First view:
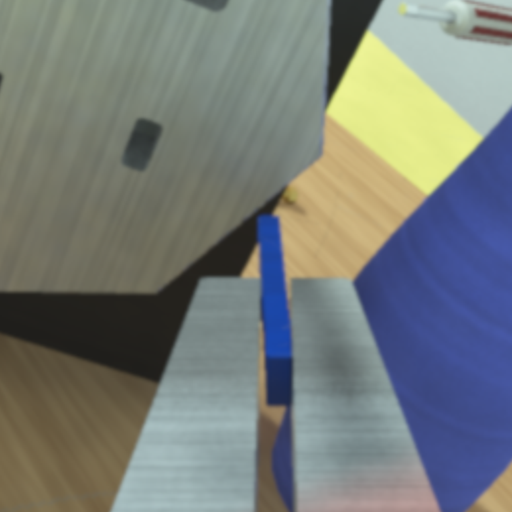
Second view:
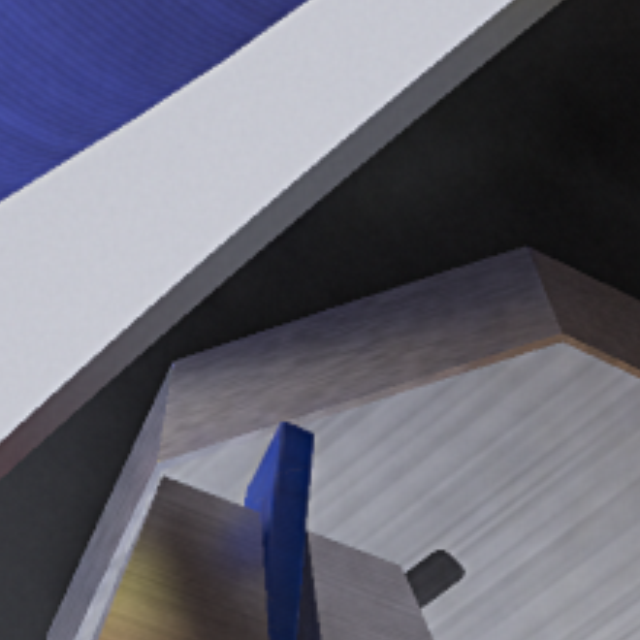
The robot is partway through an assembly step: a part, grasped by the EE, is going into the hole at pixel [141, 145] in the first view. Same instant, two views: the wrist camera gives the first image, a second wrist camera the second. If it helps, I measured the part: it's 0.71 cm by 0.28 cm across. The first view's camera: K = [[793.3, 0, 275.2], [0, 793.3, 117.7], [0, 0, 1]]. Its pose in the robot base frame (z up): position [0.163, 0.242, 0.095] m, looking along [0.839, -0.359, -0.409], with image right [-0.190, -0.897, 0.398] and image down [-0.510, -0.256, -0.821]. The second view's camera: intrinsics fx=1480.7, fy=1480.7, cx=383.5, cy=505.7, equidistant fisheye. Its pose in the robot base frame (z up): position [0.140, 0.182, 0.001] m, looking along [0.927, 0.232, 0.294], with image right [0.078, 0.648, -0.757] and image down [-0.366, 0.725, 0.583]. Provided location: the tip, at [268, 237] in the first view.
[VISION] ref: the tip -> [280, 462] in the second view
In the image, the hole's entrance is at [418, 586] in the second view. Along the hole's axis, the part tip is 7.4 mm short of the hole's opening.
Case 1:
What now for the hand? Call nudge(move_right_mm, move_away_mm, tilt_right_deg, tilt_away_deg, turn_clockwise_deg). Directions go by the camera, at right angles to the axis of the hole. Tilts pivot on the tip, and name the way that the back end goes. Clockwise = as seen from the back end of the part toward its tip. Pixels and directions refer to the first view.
nudge(-18.8, -7.0, -2, 3, 23)
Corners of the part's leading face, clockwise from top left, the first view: [258, 214], [279, 214], [279, 259], [258, 260]
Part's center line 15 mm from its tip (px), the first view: [274, 307]
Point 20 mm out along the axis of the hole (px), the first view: [114, 228]
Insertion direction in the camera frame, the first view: [0.00, -0.45, 0.90]
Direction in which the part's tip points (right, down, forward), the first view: [-0.05, -0.41, 0.91]
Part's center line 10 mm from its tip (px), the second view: [271, 533]
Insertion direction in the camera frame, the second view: [-0.06, -0.51, 0.86]
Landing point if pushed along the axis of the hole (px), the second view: [280, 417]
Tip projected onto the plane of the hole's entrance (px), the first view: [269, 207]
